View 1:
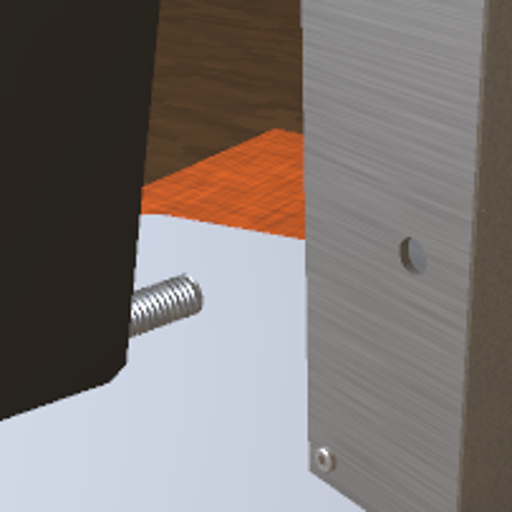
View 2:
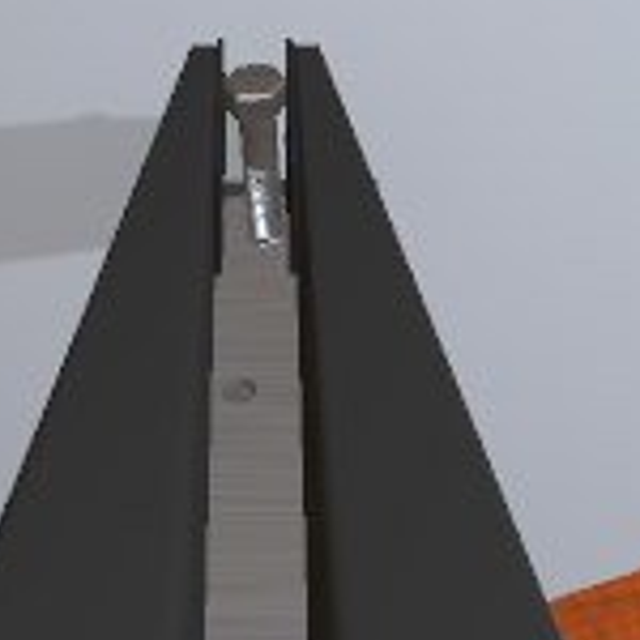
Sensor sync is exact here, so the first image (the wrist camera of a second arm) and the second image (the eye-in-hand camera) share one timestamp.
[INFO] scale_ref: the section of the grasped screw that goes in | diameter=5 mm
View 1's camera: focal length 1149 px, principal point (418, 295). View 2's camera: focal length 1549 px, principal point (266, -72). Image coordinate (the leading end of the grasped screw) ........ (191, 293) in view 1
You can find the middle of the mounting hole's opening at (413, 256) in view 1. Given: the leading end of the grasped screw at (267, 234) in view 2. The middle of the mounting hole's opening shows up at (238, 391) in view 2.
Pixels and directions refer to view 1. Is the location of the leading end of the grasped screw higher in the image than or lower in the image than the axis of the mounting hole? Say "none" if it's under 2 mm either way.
Higher
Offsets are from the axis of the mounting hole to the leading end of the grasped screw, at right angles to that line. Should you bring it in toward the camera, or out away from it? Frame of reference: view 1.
In toward the camera
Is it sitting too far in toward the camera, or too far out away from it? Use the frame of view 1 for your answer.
Too far out away from it
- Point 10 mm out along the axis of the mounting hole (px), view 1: (354, 277)
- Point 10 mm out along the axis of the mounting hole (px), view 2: (236, 338)
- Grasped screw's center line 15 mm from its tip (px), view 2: (259, 143)
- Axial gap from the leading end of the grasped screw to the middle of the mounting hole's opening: 30.6 mm
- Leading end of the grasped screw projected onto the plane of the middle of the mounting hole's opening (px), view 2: (272, 402)
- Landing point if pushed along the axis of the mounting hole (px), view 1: (388, 228)
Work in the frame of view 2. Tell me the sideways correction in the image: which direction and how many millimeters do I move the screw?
Left, 4.8 mm
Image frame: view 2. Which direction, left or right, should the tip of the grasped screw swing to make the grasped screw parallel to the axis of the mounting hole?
Left
